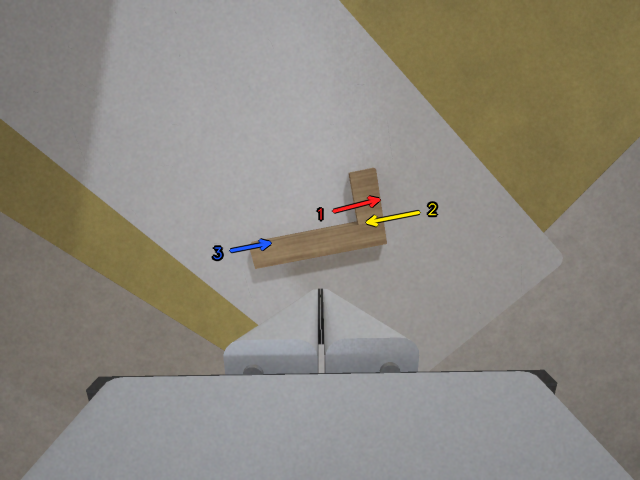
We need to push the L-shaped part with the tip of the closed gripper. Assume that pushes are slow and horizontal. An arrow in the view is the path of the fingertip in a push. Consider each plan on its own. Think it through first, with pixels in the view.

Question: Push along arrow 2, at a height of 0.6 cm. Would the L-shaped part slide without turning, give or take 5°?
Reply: Center of mass: [330, 230]
Path: [418, 212] to [367, 222]
Looking along the push, its line passes 0.1 cm right of the center of mass.
That leaves almost no lever to turn it.
Answer: Yes.

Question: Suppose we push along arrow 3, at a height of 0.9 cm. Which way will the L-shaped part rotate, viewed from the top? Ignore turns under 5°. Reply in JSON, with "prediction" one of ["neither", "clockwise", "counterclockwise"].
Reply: Center of mass: [330, 230]
Path: [231, 250] to [269, 243]
The line of the push goes through the center of mass.
That leaves almost no lever to turn it.
Answer: {"prediction": "neither"}
